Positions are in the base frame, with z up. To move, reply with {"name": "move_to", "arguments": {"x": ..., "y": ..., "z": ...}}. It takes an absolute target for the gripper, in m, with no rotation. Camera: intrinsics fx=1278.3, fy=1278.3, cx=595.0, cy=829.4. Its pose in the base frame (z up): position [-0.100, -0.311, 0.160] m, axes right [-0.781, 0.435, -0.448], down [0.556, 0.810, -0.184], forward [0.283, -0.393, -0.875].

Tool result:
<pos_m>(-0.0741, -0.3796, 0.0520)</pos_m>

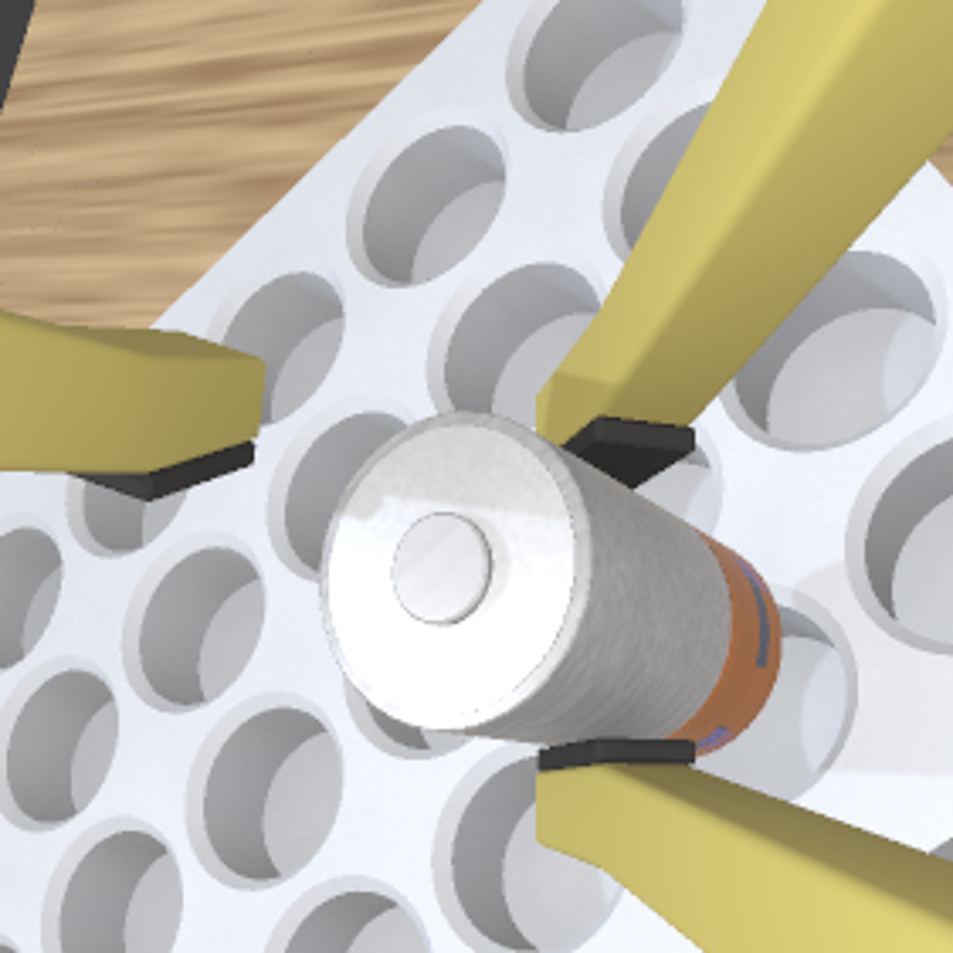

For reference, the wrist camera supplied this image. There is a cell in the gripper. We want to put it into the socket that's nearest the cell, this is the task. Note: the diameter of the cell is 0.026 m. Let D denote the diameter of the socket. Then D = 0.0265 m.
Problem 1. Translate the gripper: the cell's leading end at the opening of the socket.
{"name": "move_to", "arguments": {"x": -0.0752, "y": -0.3757, "z": 0.0394}}
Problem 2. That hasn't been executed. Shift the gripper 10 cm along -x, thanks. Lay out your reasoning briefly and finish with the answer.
Now at (-0.0741, -0.3796, 0.0520)
Move by (-0.1000, 0.0000, 0.0000)
x: -0.0741 - 0.1000 = -0.1741
y: -0.3796 + 0.0000 = -0.3796
z: 0.0520 + 0.0000 = 0.0520
Answer: {"name": "move_to", "arguments": {"x": -0.1741, "y": -0.3796, "z": 0.0520}}
